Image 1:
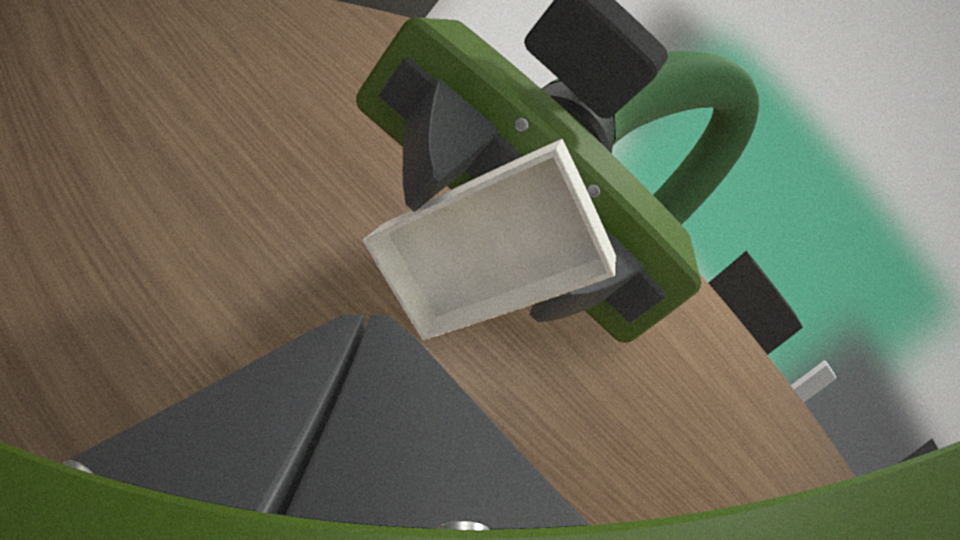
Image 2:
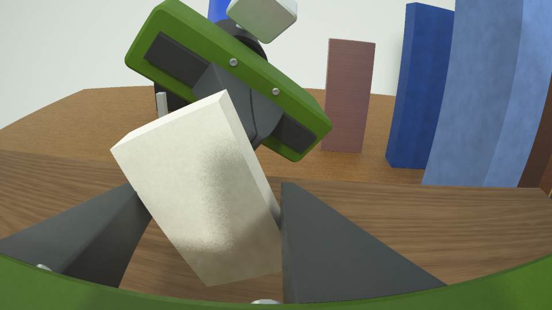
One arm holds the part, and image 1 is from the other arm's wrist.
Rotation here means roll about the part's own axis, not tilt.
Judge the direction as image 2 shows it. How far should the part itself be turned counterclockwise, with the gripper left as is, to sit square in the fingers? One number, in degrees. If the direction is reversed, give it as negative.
-21.9

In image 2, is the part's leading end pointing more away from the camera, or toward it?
away

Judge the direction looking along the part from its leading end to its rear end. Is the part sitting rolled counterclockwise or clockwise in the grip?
clockwise
